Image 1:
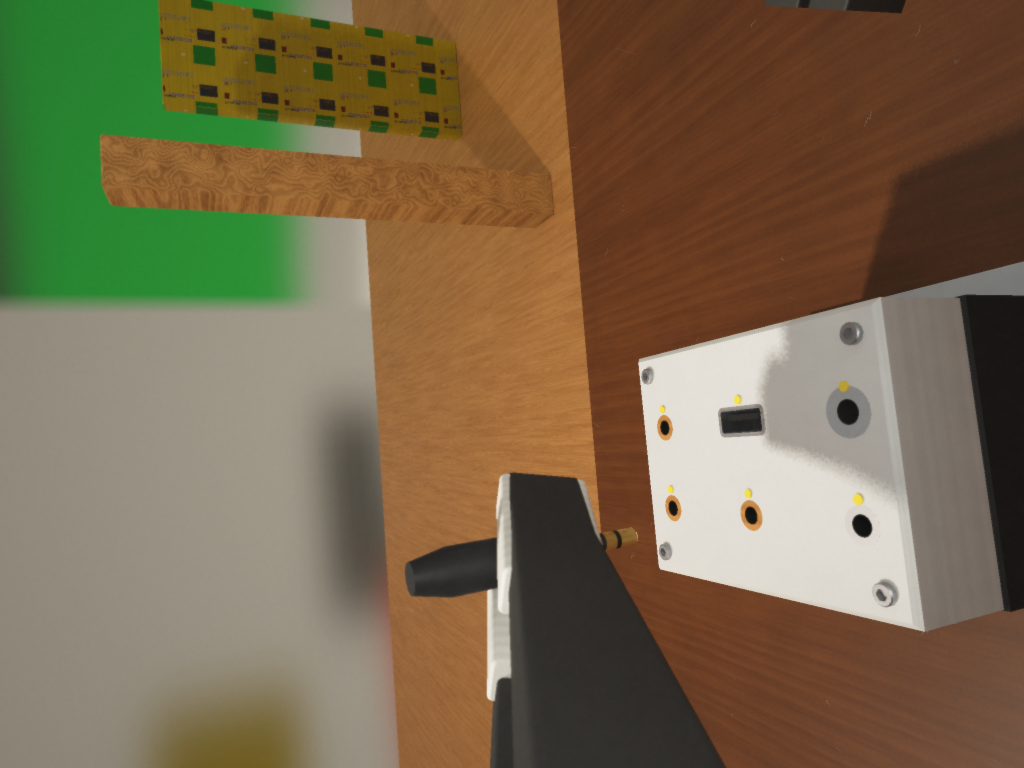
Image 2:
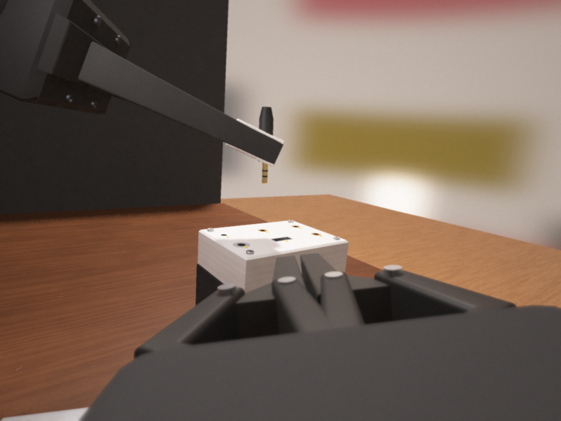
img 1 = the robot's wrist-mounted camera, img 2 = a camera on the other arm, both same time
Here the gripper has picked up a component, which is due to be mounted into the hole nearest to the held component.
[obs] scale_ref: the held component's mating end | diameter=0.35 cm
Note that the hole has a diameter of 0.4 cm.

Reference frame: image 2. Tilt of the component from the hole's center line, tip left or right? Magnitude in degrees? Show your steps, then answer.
Tip at (264, 183)
30 mm back along its center line: (265, 135)
If it were straight, that would be at (267, 135)
The difference has a component of 1.9 px left
At about 1.62 px/mm, that's 1.9 / 1.62 = 1.2 mm
Its back end leans asin(1.2 / 30) = 2° that way, so its tip points right
So: 2 deg right

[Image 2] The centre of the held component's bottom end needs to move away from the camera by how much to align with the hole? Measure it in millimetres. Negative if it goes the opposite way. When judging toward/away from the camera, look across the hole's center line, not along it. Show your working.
Image 2: tip at (264, 183), hole at (262, 230)
Image 1: tip at (634, 535), hole at (751, 515)
Let g be the gap along the axis, d the offset away from image 2's camera, and s the offset to the right in image 2
s ≈ -0.7 mm
In image 2 it looks 29.8 mm out along the axis: 0.97 g + 0.26 d = 29.8
In image 1 it looks 0.4 mm across the axis (down is positive): 0.71 d - 0.7 s = 0.4
Solving: g = 30.8 mm, d = -0.1 mm
So: 0.1
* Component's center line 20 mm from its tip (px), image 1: (546, 552)
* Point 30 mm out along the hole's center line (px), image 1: (636, 533)
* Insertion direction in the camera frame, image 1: [0.92, -0.04, 0.40]
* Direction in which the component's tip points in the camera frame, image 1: [0.90, -0.06, 0.43]
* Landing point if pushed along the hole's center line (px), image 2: (261, 230)
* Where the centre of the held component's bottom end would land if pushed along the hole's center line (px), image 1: (753, 517)
